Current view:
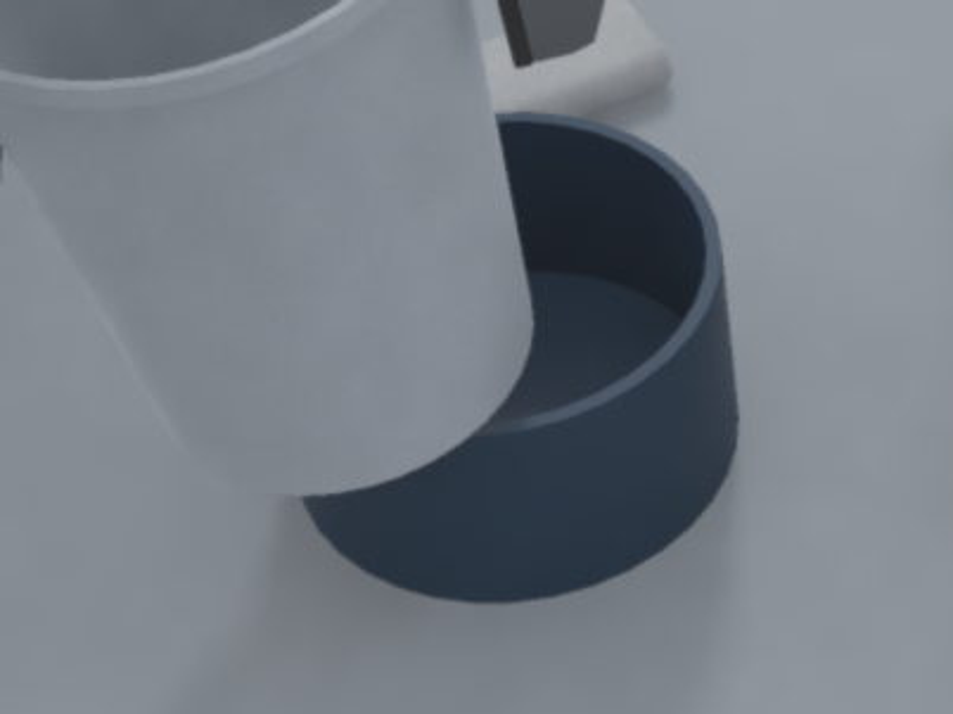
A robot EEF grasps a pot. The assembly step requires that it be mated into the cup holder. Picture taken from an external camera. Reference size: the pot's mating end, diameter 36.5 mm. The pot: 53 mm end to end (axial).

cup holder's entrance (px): (485, 265)
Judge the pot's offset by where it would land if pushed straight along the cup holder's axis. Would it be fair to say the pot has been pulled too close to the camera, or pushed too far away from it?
pulled
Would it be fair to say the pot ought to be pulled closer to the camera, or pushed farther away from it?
pushed
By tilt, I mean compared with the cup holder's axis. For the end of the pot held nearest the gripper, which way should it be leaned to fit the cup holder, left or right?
right
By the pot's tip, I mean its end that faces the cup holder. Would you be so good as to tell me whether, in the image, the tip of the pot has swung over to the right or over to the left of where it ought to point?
It has swung 5° over to the right.
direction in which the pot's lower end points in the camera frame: [0.15, 0.63, 0.76]
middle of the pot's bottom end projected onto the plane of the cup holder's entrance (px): (348, 363)
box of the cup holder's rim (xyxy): [265, 121, 705, 425]
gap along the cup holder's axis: 2 mm
